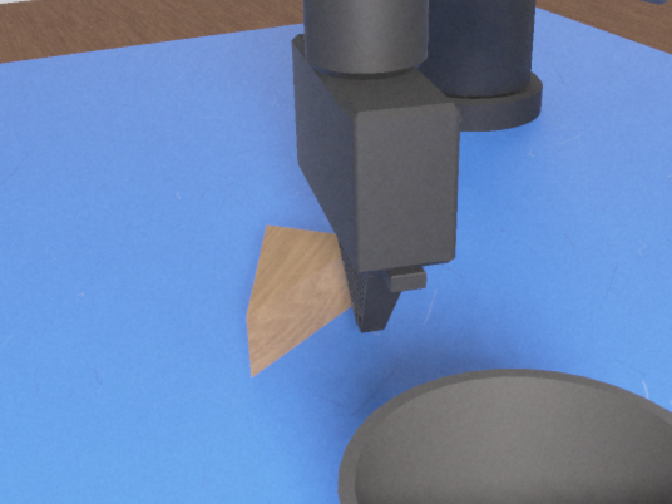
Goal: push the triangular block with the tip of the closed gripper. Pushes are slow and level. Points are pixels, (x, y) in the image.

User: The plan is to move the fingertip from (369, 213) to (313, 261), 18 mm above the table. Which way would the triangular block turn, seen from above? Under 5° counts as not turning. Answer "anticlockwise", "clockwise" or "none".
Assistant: none
